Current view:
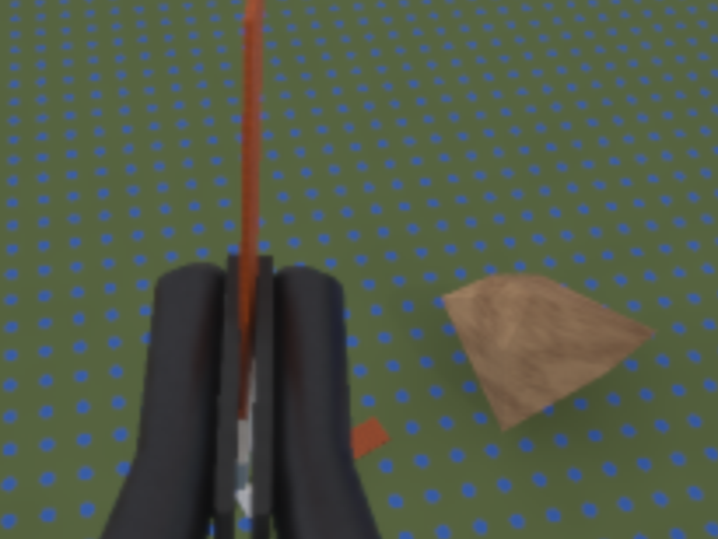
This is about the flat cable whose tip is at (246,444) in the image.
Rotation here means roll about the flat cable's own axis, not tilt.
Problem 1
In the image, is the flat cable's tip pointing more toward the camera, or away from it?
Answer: Away
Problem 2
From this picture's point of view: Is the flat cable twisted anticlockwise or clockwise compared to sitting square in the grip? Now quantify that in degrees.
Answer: Clockwise, 4°
